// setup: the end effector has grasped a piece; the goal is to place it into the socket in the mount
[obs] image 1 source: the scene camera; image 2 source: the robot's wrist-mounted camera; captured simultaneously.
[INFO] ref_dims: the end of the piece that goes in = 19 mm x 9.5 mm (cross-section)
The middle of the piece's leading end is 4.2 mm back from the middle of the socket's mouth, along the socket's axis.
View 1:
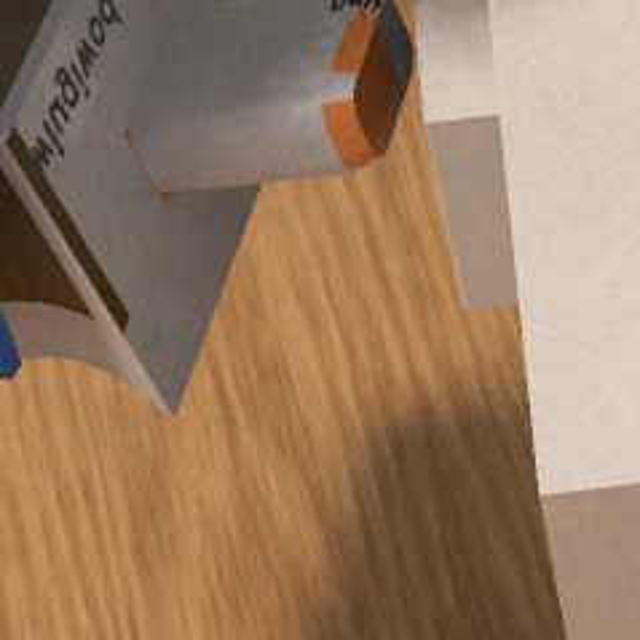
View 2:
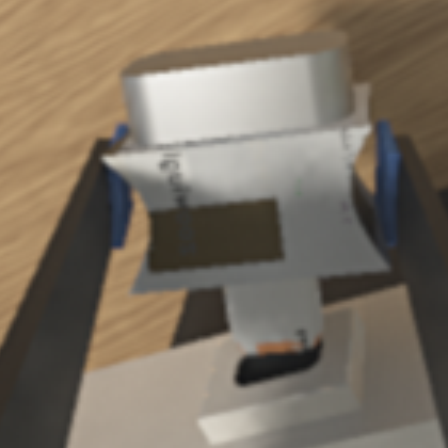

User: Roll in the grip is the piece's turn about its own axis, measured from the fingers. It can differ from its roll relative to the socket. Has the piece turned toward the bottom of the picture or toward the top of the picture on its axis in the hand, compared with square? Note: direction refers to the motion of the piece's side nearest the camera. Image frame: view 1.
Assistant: down

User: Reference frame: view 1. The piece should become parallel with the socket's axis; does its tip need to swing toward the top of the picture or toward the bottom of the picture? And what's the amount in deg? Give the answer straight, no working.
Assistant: up, 1°

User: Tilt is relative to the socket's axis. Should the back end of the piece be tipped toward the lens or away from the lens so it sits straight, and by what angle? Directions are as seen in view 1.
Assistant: Toward the lens, 19°

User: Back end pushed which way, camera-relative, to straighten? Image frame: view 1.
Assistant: Toward the camera.

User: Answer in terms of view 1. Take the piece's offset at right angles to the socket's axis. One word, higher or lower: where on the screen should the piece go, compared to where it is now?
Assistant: lower

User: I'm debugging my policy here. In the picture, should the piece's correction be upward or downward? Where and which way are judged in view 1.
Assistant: Downward

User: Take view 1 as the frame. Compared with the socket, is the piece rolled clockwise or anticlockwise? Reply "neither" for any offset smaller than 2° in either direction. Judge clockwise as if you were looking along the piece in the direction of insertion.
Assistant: anticlockwise
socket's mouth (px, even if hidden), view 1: [432, 87]
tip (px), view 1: [384, 77]
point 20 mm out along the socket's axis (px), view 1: [209, 113]
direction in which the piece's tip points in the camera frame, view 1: [0.97, -0.05, -0.24]
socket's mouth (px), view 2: [277, 360]
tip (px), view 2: [280, 342]
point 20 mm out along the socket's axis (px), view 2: [237, 288]
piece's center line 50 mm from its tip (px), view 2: [243, 112]
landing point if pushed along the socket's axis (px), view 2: [288, 357]
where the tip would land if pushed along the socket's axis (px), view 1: [431, 72]
